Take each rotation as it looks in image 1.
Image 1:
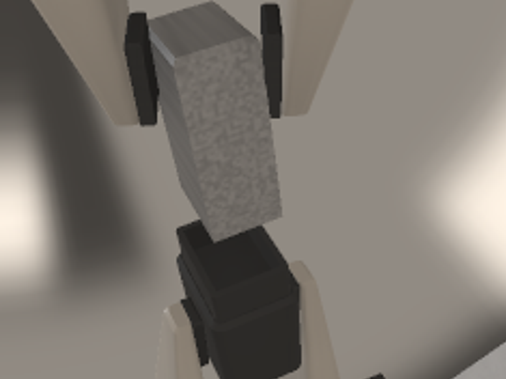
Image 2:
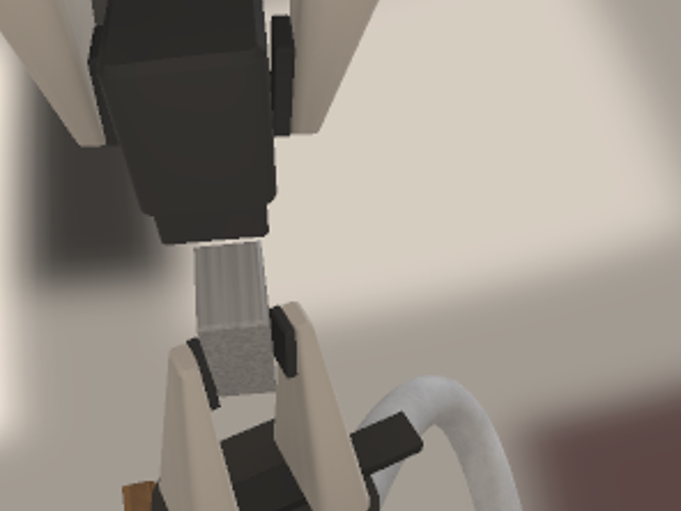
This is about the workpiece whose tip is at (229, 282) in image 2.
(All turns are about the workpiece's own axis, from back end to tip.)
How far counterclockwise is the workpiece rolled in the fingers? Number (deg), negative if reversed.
21
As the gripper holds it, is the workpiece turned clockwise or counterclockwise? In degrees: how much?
21° counterclockwise
